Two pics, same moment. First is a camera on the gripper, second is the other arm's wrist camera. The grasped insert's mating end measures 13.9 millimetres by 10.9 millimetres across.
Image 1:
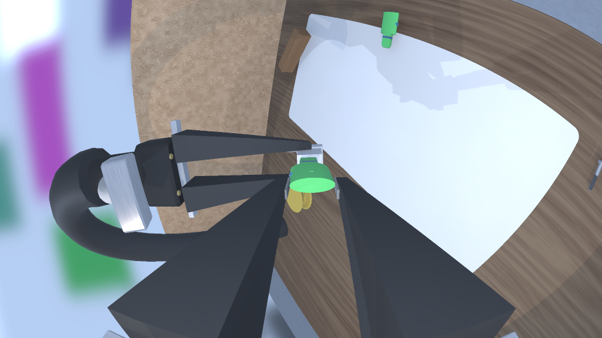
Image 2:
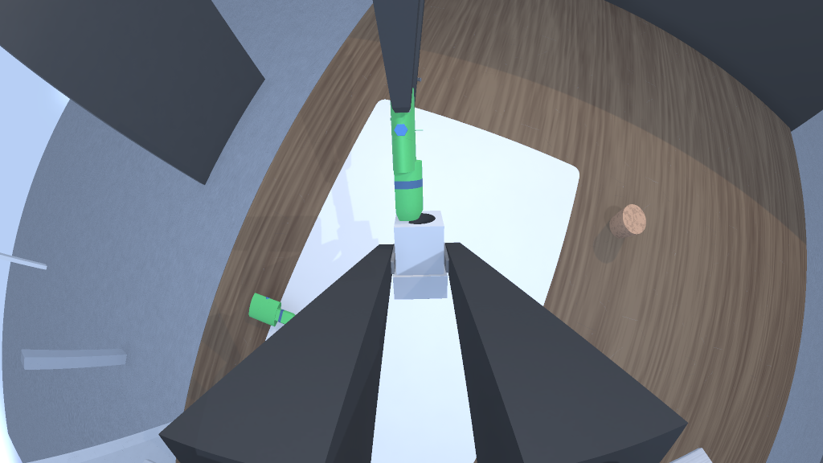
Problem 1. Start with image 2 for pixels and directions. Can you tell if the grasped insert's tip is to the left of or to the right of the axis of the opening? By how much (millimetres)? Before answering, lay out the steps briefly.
Tip at (406,217), opening at (418,218)
Gap along the axis ≈ 0.8 mm
Pushed straight in, it lands at (406,219)
Its miss has a component of 11.8 px to the left
Scale that way ≈ 2.38 px/mm
Offset = 11.8 / 2.38 = 5.0 mm
So: 5.0 mm left
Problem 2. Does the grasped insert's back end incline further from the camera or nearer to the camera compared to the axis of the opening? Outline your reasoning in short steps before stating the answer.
If it were straight, the grasped insert would be seen about 71° from end-on
It's seen about 74° from end-on
Its back end leans 74 - 71 = 3° further from the camera, so its tip points nearer to the camera
So: Further
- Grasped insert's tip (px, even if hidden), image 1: (308,161)
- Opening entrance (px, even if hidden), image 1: (310,166)
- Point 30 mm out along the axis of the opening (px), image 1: (309,179)
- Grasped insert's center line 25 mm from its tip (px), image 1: (309,170)
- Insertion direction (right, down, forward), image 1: [0.04, -0.30, 0.95]
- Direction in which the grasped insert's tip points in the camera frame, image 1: [-0.02, -0.29, 0.96]
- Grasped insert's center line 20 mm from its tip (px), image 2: (405,170)
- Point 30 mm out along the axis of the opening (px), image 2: (416,147)
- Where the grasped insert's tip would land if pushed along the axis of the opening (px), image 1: (308,160)
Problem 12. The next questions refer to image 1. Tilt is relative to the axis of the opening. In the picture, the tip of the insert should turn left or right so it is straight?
right
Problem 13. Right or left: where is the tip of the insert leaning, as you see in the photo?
left
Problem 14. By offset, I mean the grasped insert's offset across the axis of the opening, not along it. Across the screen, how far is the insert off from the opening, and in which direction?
1.5 mm to the left
